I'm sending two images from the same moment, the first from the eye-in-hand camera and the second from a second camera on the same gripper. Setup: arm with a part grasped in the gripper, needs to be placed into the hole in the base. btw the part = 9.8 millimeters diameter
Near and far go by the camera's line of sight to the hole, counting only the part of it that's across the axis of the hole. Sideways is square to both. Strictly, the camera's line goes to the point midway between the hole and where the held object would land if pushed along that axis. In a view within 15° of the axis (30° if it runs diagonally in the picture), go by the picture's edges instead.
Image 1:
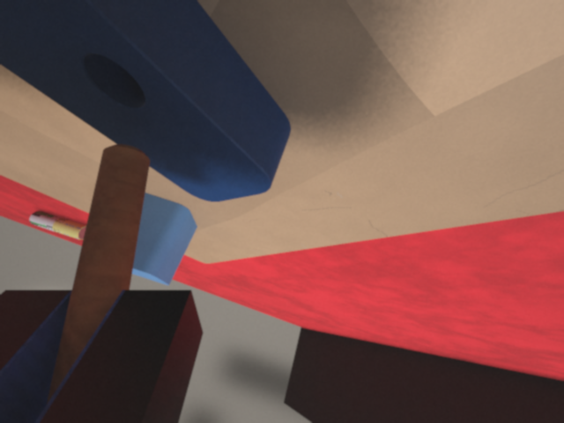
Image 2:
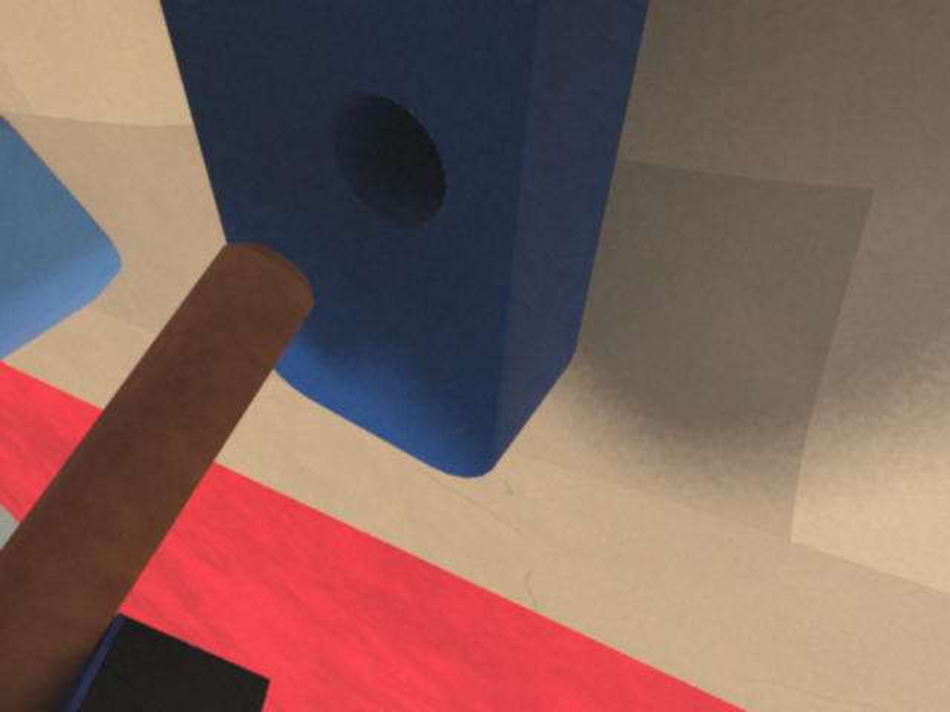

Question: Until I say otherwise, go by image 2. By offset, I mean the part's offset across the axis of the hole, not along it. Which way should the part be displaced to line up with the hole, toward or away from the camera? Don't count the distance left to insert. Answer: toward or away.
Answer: toward
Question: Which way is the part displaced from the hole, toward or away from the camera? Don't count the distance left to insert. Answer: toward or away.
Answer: away
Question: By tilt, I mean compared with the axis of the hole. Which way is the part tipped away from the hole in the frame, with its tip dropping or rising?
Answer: rising
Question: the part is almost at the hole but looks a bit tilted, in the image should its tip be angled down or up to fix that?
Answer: its tip should be angled down.
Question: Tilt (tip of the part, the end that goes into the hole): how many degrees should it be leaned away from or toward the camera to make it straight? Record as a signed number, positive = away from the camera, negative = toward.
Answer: 9°
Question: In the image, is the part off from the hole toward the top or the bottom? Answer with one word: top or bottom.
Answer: bottom
